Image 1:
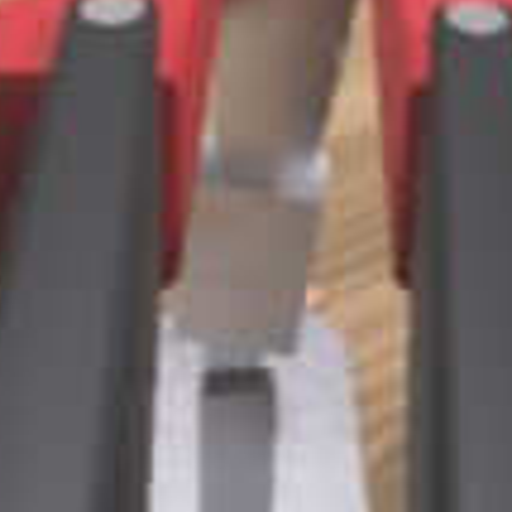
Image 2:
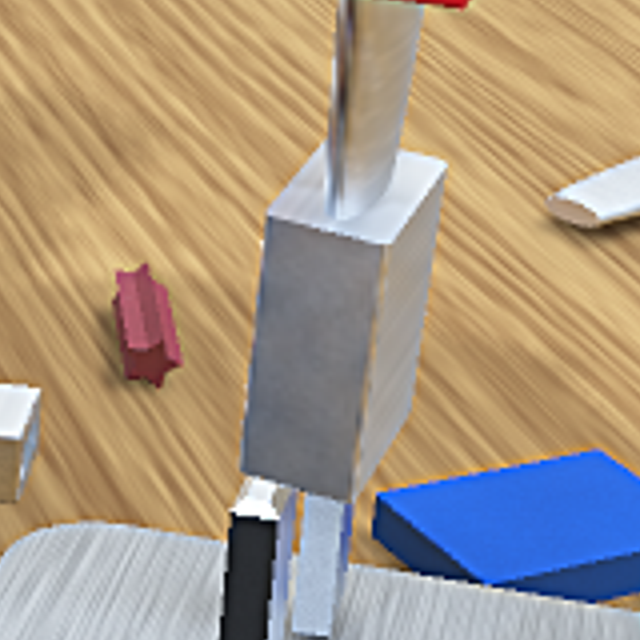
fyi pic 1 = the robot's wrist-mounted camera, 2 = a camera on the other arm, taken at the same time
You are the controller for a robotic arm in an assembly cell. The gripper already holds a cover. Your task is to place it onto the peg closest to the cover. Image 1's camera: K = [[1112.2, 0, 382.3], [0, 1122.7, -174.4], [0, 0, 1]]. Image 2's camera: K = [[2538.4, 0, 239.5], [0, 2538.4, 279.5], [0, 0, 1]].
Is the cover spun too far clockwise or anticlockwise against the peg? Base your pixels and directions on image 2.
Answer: clockwise
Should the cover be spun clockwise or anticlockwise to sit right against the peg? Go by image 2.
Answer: anticlockwise
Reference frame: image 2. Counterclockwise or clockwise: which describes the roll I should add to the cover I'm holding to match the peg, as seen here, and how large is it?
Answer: Counterclockwise, 9°.
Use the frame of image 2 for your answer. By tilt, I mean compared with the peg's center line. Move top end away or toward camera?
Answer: away
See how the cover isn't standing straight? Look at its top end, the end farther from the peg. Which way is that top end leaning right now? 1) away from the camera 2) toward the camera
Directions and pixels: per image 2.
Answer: 2
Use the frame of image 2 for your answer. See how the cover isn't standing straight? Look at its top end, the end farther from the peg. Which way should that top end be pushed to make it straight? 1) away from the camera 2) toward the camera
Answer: 1
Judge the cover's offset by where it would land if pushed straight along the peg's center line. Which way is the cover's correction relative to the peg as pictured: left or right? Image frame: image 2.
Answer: Left
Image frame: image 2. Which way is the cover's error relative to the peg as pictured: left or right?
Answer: Right
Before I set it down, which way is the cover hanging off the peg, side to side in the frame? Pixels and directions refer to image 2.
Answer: Right
